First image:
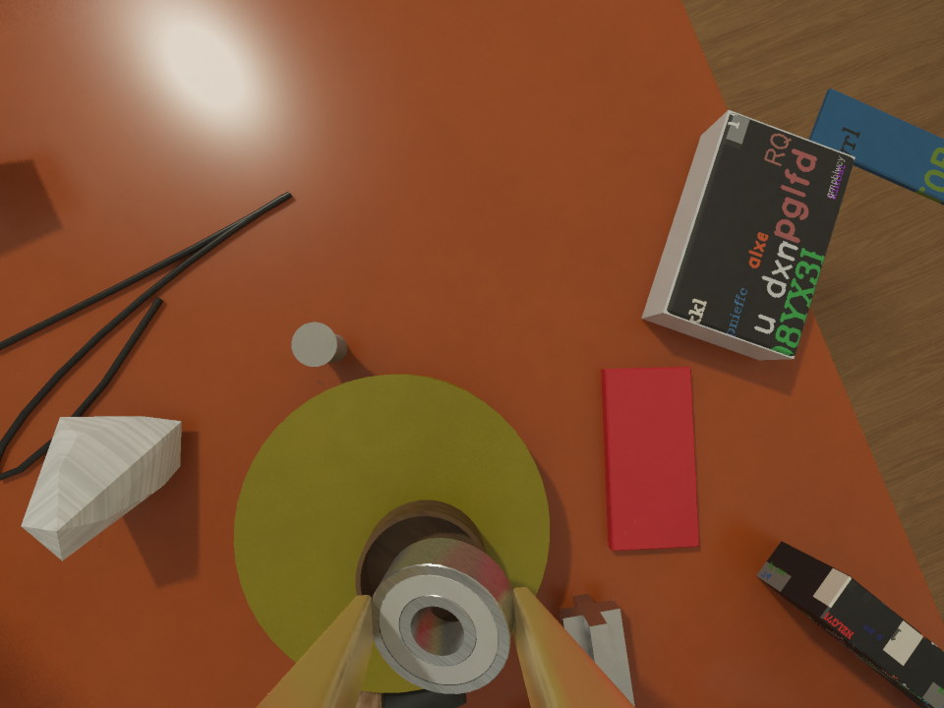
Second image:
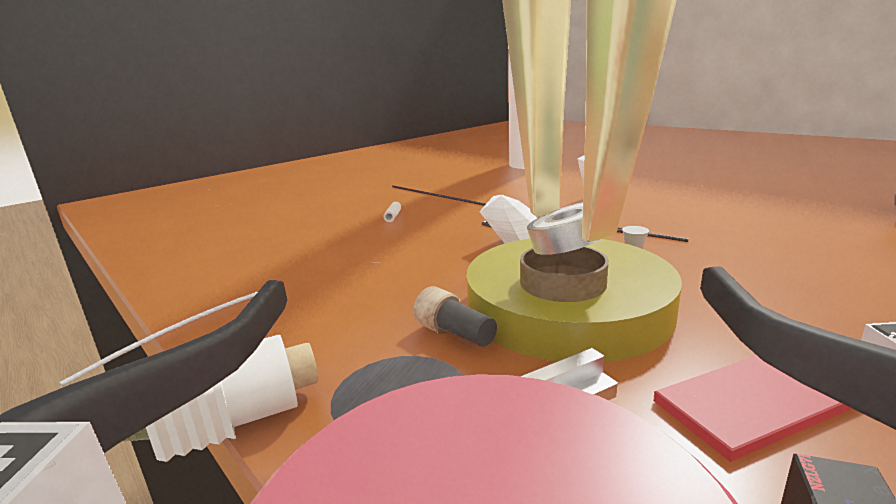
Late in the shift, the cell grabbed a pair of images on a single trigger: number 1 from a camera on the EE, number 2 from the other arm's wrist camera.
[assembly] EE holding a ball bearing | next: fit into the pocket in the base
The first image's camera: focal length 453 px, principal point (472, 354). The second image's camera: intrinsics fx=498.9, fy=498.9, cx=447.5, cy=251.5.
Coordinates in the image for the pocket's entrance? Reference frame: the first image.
(423, 579)
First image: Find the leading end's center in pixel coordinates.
(448, 599)
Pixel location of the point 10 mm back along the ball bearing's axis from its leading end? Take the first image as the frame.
(439, 623)
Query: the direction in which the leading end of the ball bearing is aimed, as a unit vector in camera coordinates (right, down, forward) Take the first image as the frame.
[0.20, -0.18, 0.96]
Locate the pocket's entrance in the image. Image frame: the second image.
(563, 258)
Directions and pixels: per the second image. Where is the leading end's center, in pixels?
(573, 238)
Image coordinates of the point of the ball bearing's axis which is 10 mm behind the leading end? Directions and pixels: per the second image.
(568, 220)
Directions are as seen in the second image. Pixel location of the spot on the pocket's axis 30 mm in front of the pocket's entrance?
(565, 204)
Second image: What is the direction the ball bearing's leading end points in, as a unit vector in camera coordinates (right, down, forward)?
[0.34, 0.92, 0.19]
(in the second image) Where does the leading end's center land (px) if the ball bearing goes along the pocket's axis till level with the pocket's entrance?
(572, 264)
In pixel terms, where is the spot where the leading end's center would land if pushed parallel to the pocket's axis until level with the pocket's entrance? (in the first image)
(448, 578)
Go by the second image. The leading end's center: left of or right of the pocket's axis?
Right
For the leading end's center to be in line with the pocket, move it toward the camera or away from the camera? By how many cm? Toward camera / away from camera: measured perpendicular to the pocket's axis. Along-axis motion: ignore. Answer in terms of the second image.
Away, 0.7 cm
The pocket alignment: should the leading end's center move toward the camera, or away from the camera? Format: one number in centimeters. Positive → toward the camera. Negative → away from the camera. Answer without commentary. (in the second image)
-0.7
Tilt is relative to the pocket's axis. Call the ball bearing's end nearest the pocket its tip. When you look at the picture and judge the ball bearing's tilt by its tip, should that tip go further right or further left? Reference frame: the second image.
The tip should go further left.
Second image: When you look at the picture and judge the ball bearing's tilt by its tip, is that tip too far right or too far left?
The tip is too far right.
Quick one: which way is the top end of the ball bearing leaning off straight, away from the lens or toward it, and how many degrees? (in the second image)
Away from the lens, 5°
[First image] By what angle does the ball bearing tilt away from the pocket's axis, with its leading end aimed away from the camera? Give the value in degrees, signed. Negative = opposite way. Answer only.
-14
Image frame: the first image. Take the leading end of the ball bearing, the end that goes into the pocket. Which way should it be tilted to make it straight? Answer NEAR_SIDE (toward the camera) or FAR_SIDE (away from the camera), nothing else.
FAR_SIDE
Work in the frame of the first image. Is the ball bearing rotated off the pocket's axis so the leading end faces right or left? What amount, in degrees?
Right, 13 deg
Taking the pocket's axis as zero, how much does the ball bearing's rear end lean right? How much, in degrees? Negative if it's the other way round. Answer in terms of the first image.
-13
